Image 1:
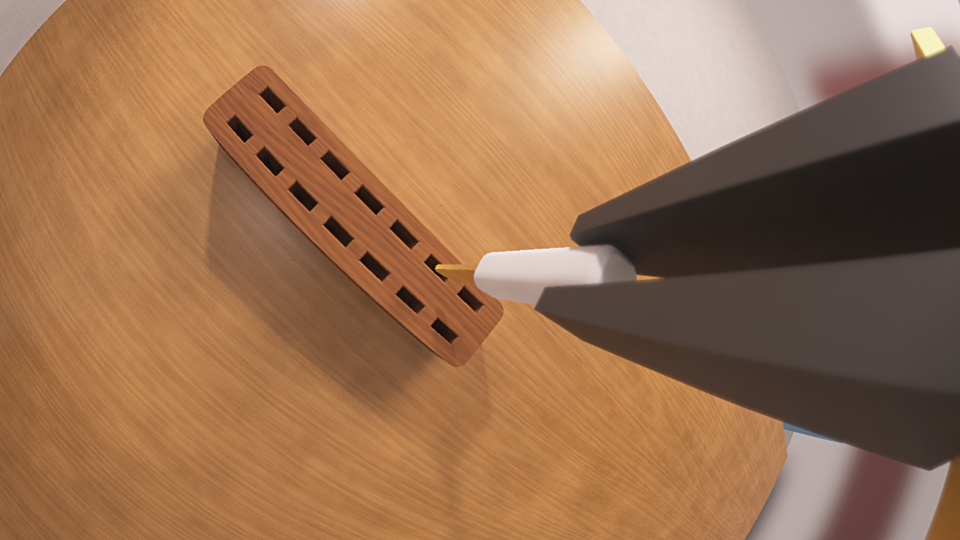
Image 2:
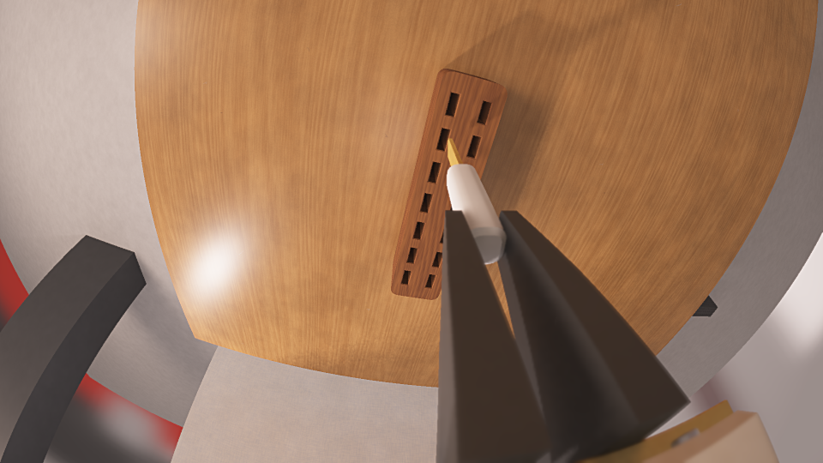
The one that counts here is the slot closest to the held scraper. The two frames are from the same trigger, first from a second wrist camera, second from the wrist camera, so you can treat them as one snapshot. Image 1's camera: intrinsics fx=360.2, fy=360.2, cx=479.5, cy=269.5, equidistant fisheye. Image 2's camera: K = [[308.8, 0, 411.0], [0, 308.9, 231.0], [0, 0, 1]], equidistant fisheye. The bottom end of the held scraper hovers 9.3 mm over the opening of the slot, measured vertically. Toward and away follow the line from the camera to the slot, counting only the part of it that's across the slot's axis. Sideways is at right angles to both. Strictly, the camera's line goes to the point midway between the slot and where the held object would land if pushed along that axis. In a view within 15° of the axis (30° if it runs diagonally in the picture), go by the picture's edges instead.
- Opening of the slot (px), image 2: (443, 139)
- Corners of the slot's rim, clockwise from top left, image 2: (442, 127), (450, 129), (444, 151), (436, 149)
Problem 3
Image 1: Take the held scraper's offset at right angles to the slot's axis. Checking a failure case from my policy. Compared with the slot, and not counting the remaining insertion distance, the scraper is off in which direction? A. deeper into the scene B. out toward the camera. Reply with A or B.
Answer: B
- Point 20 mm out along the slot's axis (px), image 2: (446, 148)
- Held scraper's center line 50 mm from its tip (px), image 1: (484, 275)
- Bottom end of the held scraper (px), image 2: (448, 144)
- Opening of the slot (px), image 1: (438, 268)
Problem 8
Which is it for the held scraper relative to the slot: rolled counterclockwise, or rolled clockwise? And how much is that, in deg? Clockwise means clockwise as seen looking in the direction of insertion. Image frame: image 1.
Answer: Counterclockwise, 13.1°
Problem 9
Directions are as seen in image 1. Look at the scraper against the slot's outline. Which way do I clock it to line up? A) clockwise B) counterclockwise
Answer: A
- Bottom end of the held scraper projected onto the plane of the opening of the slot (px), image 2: (447, 140)
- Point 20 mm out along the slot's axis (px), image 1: (451, 269)
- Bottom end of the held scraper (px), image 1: (441, 272)
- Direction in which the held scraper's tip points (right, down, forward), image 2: [0.00, -0.55, 0.84]
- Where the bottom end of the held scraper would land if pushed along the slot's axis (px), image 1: (435, 272)
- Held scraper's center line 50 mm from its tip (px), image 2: (459, 172)
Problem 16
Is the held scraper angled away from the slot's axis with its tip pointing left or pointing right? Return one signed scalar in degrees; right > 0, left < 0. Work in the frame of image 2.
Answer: 0.0
